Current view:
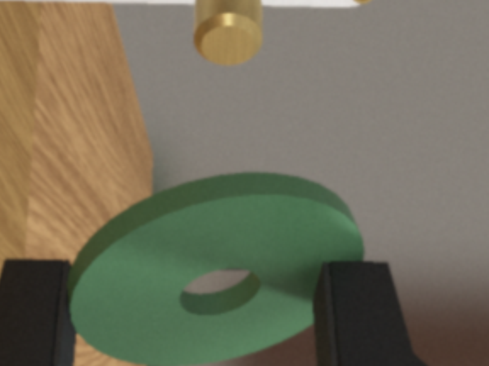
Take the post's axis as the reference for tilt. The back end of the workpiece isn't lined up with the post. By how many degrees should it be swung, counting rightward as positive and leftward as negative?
-13.7°
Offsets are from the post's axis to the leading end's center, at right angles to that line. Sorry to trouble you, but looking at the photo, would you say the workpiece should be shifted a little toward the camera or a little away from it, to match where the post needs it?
toward
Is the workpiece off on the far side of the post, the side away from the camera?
Yes
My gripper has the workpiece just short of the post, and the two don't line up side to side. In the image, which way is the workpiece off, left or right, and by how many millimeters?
Left, 2 mm
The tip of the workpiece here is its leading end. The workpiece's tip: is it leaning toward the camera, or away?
away
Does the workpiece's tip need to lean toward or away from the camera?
It needs to lean toward the camera.
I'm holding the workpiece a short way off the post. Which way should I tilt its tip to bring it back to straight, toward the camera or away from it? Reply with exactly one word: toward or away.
toward
